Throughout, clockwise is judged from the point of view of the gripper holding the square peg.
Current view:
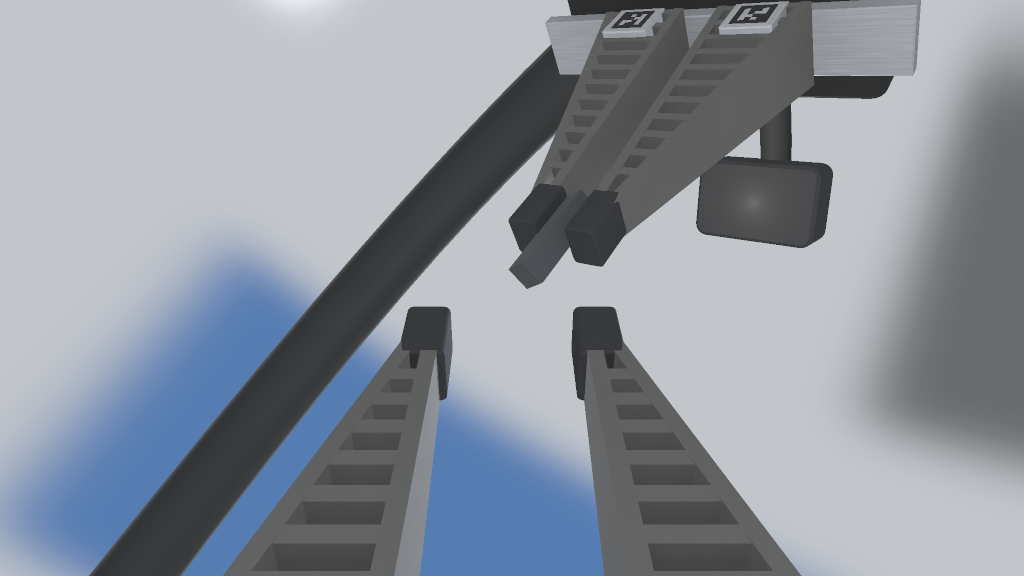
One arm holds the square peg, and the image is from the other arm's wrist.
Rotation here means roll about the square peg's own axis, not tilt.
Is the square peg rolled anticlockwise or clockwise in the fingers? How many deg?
31 degrees clockwise
